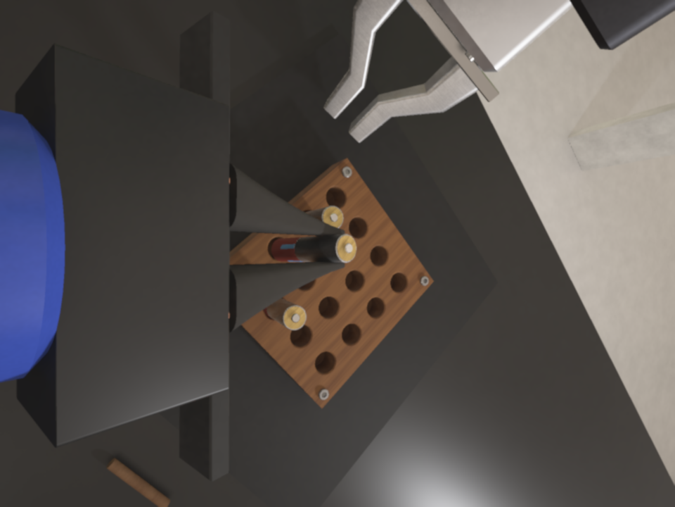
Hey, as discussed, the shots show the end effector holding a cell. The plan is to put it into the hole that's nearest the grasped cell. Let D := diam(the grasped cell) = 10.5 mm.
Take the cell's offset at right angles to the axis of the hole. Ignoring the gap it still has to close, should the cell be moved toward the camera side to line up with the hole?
No
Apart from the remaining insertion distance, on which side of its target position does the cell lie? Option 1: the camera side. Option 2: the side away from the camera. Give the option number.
1
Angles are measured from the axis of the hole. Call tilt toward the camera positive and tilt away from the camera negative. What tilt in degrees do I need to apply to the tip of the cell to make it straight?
-17°
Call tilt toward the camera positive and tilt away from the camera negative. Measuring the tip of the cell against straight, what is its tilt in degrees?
+17°
